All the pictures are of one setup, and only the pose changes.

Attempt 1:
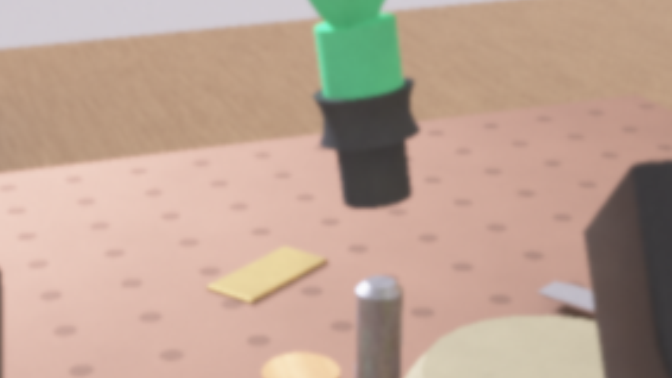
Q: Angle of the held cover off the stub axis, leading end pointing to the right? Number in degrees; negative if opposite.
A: +8.3
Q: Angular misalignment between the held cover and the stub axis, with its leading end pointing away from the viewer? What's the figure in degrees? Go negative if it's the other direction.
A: -4.2
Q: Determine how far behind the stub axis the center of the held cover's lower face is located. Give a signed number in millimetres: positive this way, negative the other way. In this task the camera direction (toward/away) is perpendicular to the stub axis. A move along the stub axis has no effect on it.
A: +1.0
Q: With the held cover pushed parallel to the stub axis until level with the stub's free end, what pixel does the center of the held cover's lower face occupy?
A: (375, 279)
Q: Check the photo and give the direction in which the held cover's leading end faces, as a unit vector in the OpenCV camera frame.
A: [0.16, 0.91, 0.37]

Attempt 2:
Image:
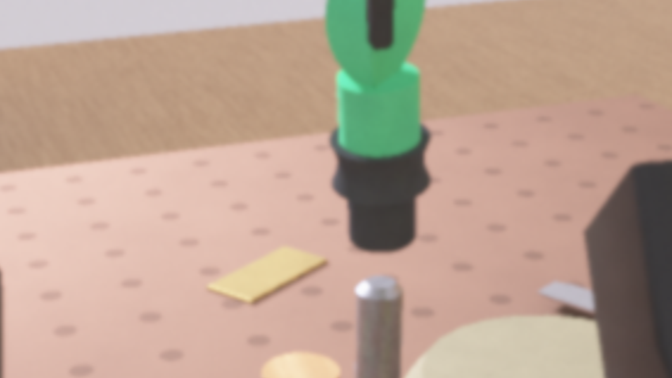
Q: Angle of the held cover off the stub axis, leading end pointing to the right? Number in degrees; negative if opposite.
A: +2.5
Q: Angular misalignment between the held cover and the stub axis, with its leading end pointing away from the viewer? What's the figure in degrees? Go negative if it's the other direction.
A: +8.5
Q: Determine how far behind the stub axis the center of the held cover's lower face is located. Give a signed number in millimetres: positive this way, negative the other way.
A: +2.7
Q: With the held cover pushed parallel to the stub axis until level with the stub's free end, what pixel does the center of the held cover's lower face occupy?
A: (381, 276)
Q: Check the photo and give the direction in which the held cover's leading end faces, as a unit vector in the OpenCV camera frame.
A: [0.08, 0.81, 0.58]

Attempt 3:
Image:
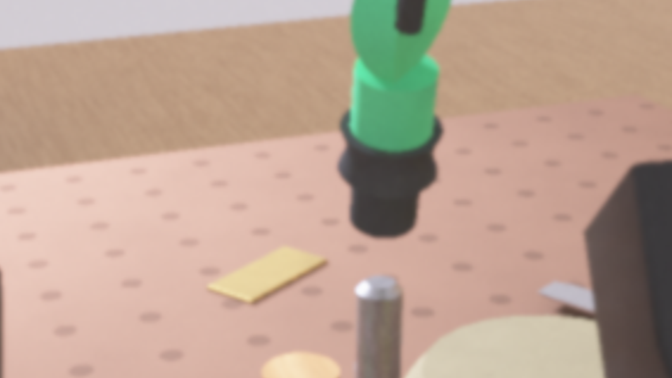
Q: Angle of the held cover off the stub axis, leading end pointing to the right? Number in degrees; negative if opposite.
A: -3.1
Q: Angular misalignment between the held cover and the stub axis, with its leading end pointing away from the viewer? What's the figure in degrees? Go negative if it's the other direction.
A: +16.6
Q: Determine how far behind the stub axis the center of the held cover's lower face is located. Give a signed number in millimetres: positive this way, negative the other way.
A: +3.8
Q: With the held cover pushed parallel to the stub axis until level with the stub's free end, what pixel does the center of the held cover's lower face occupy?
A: (381, 275)
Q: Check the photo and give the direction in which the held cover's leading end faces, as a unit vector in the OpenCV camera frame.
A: [0.00, 0.72, 0.69]

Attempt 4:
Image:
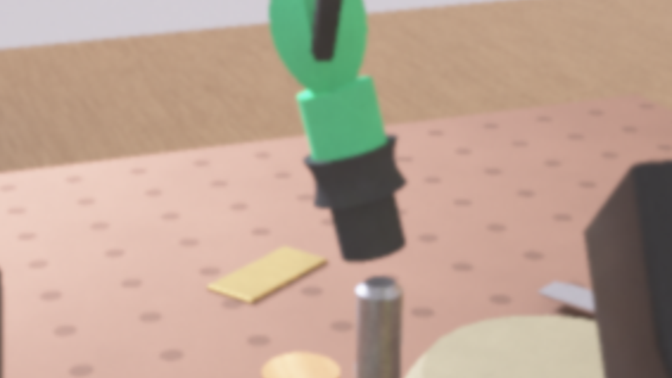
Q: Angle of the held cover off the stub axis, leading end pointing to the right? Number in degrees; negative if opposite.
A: +14.1
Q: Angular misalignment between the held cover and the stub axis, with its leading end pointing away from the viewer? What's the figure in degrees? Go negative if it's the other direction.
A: -7.3
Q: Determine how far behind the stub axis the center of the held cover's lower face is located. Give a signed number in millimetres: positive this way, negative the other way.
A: +6.6
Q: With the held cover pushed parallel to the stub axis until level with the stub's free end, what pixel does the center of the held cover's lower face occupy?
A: (373, 269)
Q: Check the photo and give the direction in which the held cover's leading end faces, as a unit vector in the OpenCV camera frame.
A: [0.25, 0.92, 0.31]

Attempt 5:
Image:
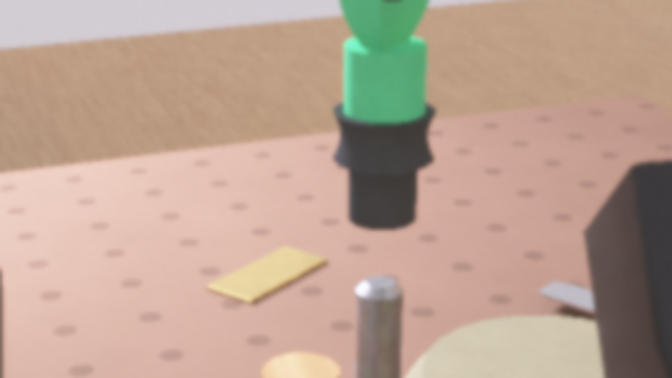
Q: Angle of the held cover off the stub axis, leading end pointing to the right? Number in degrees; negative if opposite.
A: 0.0
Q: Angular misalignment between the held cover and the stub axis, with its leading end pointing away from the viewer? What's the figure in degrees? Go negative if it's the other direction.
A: 0.0
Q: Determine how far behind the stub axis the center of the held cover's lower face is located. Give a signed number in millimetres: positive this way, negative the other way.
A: 0.0
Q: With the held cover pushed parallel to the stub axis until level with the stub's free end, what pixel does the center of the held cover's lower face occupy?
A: (380, 281)
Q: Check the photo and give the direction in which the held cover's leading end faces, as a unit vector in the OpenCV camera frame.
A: [0.02, 0.89, 0.46]

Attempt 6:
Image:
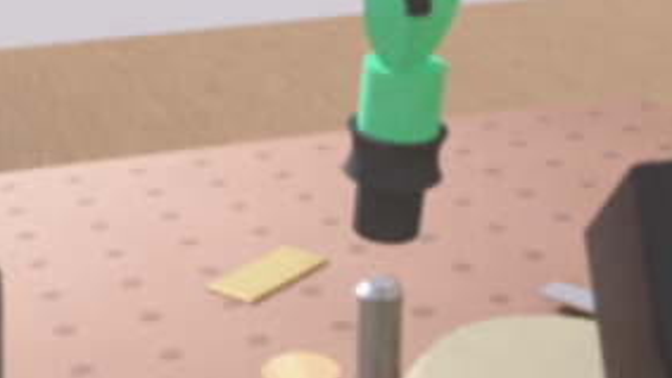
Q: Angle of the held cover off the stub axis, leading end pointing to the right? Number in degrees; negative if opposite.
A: -4.8
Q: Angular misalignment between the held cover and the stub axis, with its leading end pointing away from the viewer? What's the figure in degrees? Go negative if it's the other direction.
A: +3.8
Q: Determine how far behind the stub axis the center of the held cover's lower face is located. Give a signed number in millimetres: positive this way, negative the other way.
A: +2.1
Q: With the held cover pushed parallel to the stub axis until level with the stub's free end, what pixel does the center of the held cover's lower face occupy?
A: (384, 278)
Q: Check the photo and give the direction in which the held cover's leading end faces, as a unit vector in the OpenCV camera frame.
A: [-0.05, 0.85, 0.52]

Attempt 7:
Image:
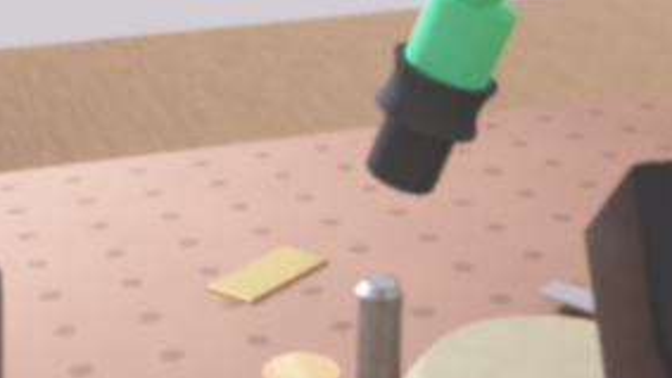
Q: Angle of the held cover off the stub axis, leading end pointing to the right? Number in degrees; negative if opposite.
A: -20.2
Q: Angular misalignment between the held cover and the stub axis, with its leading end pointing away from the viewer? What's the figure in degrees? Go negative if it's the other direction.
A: +4.1
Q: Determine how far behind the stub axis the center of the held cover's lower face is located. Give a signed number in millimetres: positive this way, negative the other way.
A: -14.1
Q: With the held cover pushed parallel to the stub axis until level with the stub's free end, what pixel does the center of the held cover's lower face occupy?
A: (395, 309)
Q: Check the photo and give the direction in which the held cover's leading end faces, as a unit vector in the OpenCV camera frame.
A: [-0.32, 0.79, 0.52]
